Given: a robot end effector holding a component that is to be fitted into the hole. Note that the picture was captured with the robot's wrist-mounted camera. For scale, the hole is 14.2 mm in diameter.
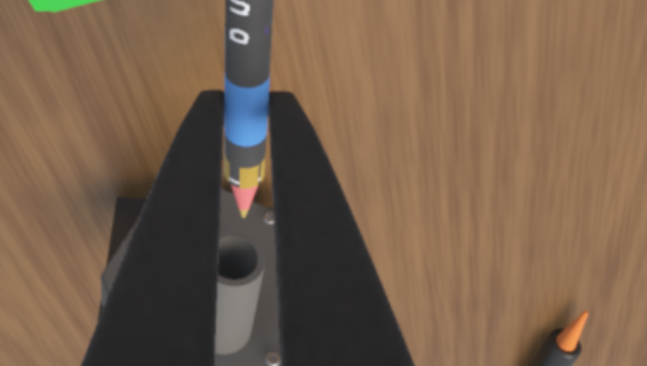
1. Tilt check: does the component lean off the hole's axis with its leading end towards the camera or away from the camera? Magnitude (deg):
1° away

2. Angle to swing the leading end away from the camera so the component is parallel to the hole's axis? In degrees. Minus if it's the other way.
-1

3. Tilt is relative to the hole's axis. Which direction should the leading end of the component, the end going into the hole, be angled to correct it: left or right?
left

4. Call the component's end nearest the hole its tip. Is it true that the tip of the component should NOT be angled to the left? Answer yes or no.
no

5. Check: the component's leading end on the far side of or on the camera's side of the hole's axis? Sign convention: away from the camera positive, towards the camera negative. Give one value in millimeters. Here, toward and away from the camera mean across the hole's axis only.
6.0

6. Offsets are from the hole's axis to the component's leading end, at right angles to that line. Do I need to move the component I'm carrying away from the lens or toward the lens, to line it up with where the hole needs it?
I need to move it toward the lens.
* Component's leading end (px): (243, 215)
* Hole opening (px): (233, 257)
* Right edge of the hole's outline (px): (257, 261)
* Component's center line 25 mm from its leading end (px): (245, 157)
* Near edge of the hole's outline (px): (229, 279)
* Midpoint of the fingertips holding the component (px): (246, 99)
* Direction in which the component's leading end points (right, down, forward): [-0.01, 0.75, 0.66]
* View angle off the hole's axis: 34°
